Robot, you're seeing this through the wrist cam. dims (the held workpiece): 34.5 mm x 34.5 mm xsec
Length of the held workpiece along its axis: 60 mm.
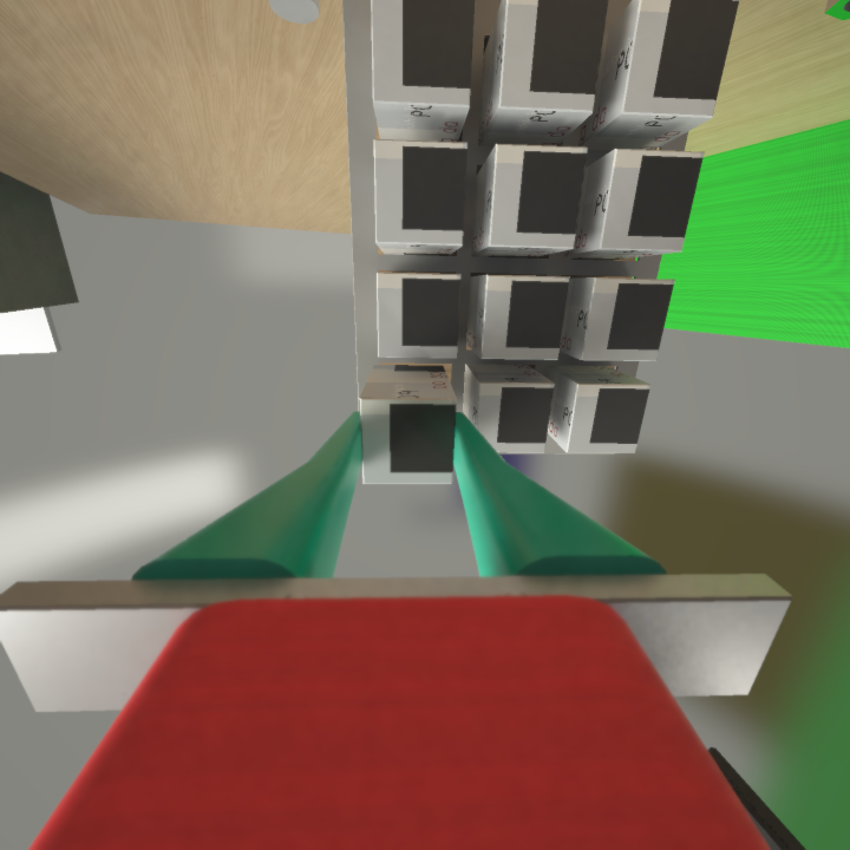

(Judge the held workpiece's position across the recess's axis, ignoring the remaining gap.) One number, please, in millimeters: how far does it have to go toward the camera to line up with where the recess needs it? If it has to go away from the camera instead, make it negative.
-3 mm
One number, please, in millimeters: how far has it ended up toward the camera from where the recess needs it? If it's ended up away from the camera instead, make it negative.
+3 mm
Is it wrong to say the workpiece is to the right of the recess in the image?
Yes
